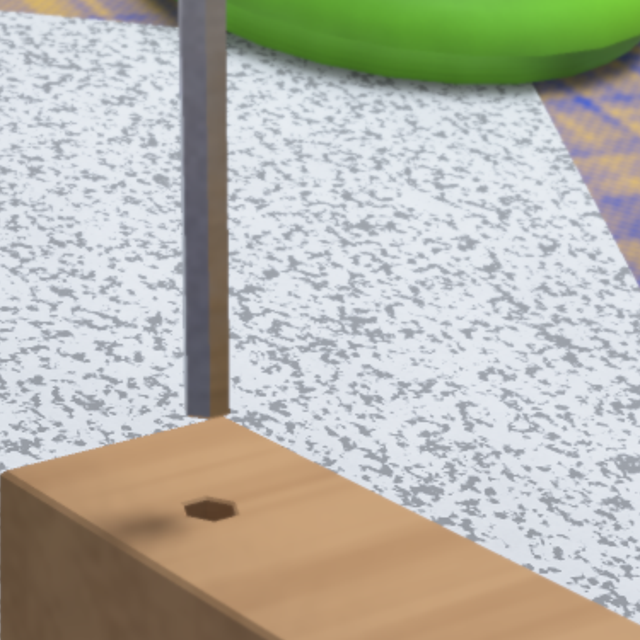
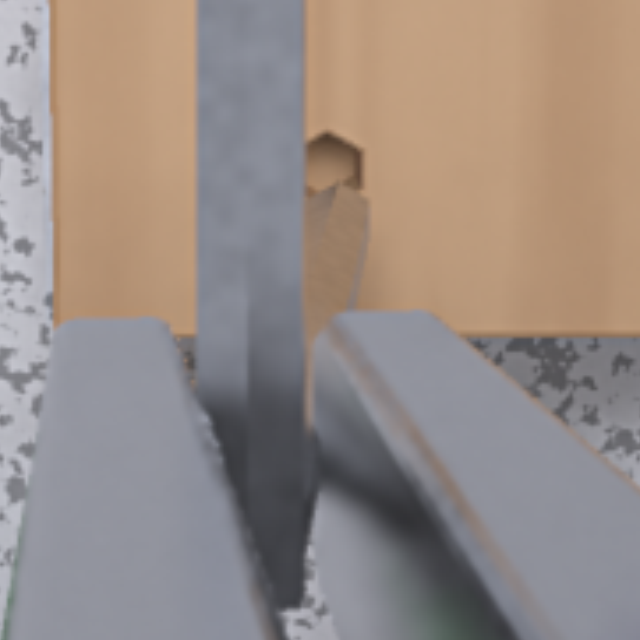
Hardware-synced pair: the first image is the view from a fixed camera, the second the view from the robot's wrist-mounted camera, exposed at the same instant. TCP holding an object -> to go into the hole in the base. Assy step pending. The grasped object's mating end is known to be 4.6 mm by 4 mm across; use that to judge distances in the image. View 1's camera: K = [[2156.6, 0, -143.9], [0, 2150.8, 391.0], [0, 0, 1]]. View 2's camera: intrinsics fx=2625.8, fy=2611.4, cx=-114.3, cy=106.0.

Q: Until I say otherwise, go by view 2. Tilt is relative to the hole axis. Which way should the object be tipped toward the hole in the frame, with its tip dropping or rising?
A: rising
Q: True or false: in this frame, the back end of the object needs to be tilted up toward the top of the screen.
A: False
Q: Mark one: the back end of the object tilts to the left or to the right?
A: left
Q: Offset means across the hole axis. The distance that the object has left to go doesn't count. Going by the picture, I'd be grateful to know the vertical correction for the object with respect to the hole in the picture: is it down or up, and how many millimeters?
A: Up, 1 mm
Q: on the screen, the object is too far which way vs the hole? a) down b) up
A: a
